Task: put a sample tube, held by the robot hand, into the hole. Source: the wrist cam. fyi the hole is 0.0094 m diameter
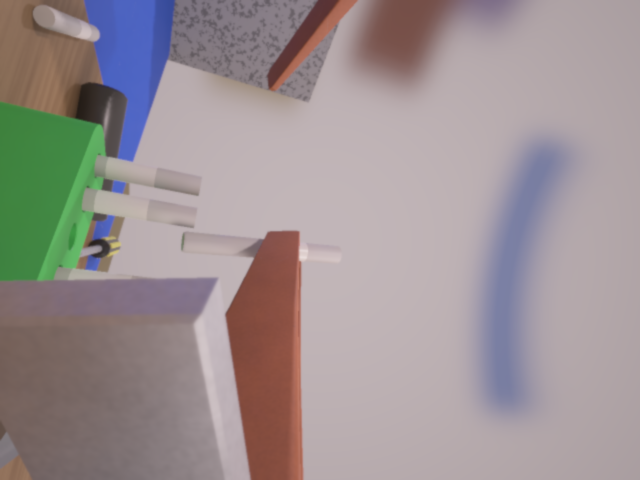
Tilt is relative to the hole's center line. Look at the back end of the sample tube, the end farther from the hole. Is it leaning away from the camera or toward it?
Away
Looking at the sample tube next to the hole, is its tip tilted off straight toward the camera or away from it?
Its tip is tilted off toward the camera.
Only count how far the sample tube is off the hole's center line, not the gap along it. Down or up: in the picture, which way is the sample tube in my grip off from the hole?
up
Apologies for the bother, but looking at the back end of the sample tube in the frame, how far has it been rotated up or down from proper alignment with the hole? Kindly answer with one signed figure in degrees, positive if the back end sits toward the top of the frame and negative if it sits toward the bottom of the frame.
+4.0°
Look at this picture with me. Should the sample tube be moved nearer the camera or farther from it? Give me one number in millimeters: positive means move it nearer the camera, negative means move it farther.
+7 mm
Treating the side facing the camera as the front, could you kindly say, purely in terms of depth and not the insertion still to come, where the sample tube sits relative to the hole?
Behind it
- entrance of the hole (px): (73, 236)
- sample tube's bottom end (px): (182, 241)
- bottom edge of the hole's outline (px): (70, 250)
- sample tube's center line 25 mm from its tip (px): (245, 247)
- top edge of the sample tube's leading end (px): (183, 232)
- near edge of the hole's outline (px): (69, 236)
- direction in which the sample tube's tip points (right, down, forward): [-0.88, -0.09, -0.46]
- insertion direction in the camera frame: [-0.93, -0.16, -0.34]
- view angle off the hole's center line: 77.7°
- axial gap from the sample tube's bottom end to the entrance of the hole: 35 mm
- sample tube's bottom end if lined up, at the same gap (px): (181, 252)
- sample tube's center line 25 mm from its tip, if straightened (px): (247, 251)
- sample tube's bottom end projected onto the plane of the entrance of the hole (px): (79, 226)
